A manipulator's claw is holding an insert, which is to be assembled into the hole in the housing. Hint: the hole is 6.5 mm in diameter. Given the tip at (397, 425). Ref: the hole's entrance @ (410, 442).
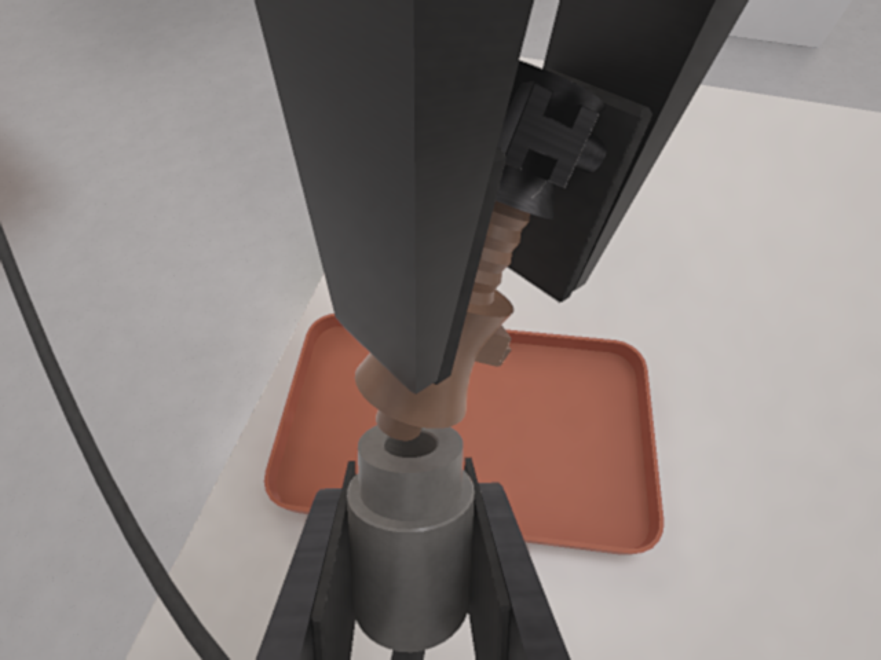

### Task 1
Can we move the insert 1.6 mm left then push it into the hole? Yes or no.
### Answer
No. That move goes the wrong way. Swing the insert's back end 19.2° left and 9.0° farther from the camera, pivoting on its tip. Move the insert 1.6 mm right. Then slide it straight in.
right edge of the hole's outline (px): (437, 441)
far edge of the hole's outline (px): (410, 429)
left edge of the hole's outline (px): (384, 443)
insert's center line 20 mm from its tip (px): (458, 274)
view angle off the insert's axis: 55.1°
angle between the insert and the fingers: 22.9°
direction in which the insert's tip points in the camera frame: [-0.35, 0.86, 0.38]
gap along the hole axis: 2.6 mm
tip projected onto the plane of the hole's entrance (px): (397, 444)
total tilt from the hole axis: 21.1°
